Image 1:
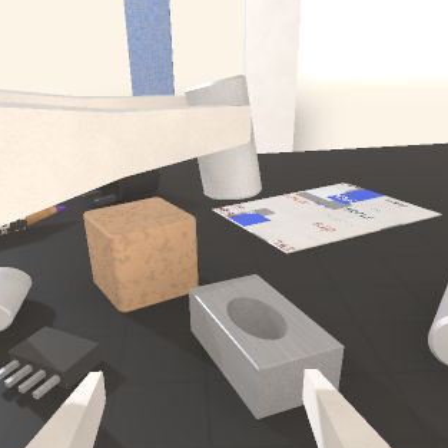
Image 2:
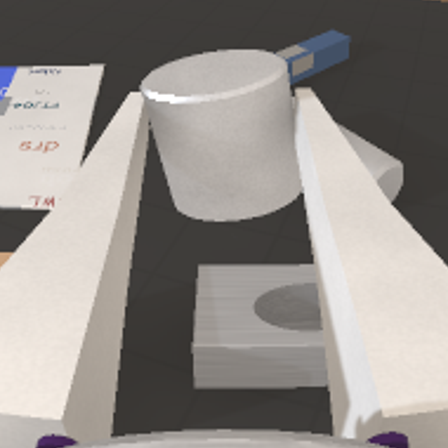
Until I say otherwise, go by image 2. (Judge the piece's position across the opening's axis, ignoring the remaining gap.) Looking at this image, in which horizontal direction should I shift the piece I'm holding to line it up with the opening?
To the right.
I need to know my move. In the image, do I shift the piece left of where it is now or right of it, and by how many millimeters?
Right of it, 23.0 mm
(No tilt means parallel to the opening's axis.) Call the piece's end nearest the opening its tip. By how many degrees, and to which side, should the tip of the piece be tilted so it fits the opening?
8° to the left
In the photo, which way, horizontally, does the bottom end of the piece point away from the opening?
Right
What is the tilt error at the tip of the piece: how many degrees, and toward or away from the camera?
7° away from the camera
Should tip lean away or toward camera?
toward
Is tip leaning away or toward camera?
away
